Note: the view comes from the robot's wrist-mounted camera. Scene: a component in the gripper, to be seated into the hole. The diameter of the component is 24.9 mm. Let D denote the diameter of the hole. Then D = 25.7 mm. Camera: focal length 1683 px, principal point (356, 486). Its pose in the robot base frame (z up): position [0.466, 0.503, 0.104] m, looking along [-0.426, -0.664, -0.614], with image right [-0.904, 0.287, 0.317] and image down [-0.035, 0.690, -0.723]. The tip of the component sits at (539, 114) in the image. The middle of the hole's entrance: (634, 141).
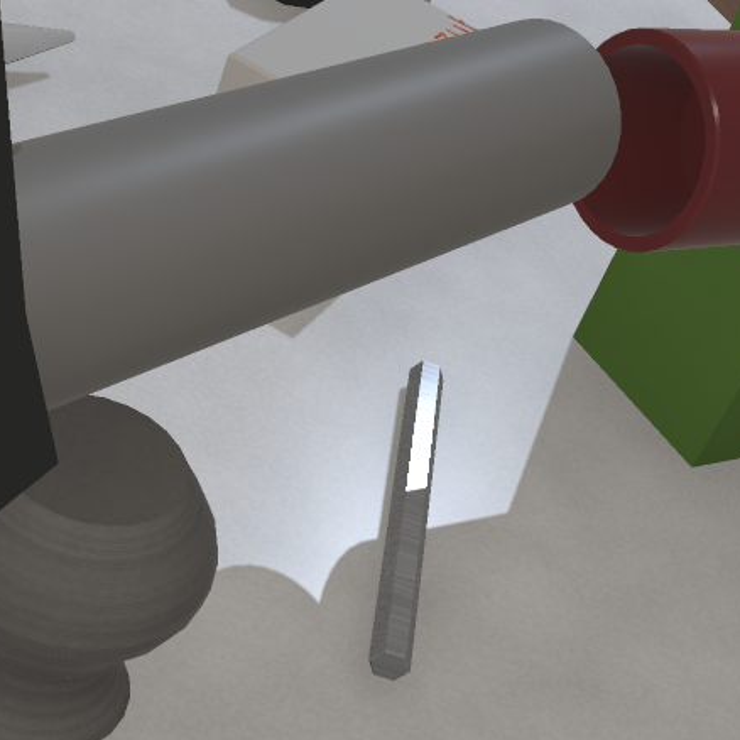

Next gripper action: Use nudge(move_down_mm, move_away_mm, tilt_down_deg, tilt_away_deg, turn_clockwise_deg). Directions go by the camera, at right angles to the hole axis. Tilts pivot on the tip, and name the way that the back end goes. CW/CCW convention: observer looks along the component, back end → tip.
nudge(3.8, -3.2, -10, 14, 0)
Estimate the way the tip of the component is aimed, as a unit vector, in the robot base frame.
[-0.86, -0.52, 0.01]
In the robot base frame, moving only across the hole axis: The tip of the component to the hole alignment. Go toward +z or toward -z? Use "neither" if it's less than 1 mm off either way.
-z
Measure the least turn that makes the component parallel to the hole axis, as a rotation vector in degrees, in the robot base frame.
[0, 0, -17]
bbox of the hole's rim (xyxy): [569, 45, 705, 236]
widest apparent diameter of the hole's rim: 191 px
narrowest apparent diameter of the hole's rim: 135 px
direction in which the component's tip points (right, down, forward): [0.63, -0.33, 0.71]
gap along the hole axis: 14.5 mm
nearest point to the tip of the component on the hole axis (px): (555, 144)
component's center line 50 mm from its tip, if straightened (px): (218, 119)
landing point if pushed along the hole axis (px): (617, 113)
